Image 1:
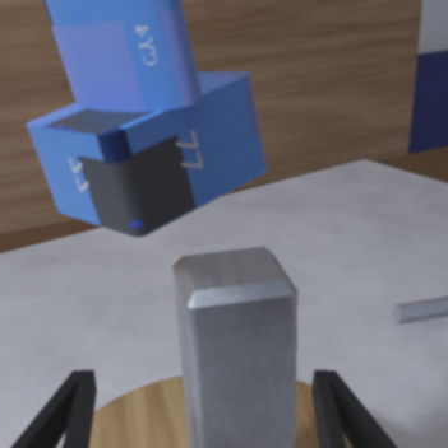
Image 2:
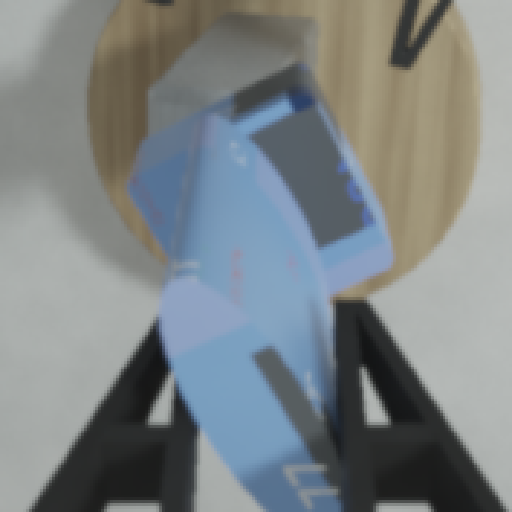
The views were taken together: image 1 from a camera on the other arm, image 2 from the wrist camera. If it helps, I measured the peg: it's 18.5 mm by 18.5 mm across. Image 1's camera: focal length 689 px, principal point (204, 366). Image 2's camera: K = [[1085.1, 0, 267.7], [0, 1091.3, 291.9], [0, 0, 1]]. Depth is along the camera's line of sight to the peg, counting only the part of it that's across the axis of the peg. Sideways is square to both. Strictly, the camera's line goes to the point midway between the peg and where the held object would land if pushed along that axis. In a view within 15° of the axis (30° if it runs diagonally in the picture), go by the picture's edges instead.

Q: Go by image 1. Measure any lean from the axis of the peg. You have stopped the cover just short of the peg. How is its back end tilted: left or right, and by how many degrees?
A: Left, 10°
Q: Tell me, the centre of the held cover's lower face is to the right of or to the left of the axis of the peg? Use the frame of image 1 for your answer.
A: left
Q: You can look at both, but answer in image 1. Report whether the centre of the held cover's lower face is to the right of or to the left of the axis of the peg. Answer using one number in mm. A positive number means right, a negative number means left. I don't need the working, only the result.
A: -11
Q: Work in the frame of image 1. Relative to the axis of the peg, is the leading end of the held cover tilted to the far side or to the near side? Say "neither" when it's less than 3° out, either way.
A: neither
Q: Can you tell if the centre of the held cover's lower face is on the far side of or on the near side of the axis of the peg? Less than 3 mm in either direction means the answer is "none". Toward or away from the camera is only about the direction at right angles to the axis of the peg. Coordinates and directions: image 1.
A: near side
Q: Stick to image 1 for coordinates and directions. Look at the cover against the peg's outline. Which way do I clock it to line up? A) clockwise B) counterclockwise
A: A
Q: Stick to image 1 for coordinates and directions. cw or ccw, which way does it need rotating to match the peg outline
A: cw
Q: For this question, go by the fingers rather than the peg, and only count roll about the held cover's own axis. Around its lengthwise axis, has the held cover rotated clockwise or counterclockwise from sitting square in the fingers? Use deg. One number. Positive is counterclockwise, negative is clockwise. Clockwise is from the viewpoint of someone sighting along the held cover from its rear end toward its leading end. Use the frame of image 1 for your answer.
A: 27
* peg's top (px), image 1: (231, 267)
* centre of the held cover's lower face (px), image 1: (159, 192)
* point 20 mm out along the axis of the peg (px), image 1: (226, 146)
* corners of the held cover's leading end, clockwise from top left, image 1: (55, 212), (175, 155), (272, 170), (139, 240)
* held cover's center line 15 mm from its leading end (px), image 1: (131, 91)
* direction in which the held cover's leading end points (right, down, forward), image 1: [0.23, 0.81, 0.54]
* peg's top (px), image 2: (206, 155)
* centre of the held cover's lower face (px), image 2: (262, 181)
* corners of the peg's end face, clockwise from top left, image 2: (155, 100), (258, 109), (255, 208), (156, 198)
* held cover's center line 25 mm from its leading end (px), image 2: (261, 264)
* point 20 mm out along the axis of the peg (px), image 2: (171, 207)
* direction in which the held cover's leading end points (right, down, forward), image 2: [0.00, -0.45, 0.89]
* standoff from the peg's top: 15 mm
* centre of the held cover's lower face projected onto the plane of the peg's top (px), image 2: (281, 145)
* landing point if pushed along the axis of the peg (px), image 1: (168, 281)
